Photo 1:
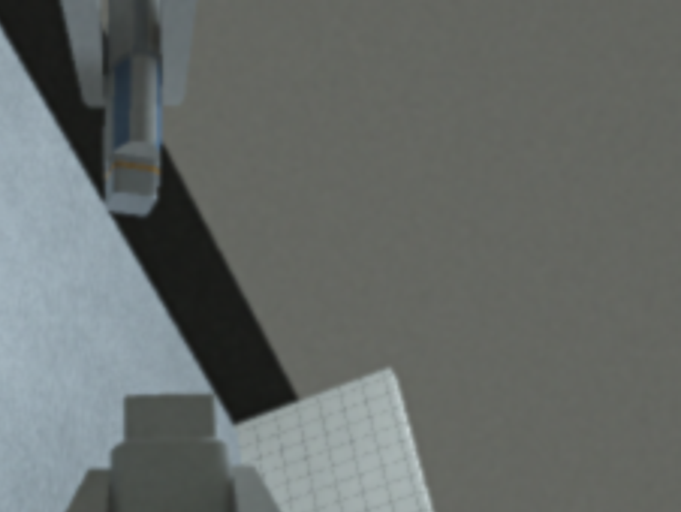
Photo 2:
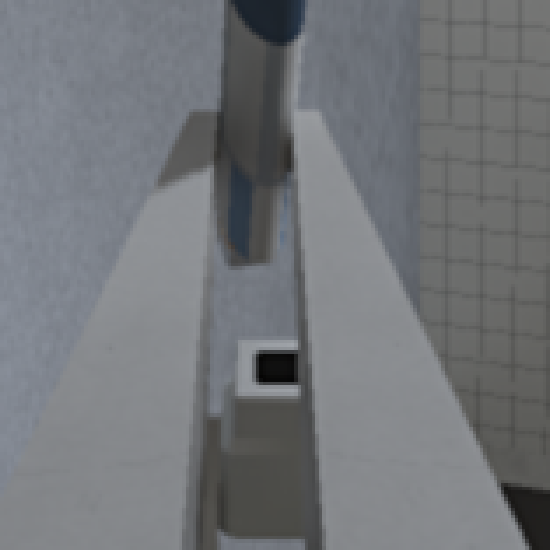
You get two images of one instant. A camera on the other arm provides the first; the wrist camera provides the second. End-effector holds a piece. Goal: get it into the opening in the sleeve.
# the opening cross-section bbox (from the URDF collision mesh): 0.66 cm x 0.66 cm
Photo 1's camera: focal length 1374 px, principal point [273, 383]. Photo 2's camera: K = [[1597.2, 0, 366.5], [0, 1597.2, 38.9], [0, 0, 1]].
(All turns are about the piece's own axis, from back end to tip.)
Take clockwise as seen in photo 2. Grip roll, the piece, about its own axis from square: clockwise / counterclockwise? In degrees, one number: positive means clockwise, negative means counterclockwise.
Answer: -15
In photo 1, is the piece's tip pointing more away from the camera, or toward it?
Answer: toward
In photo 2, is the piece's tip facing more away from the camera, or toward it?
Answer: away
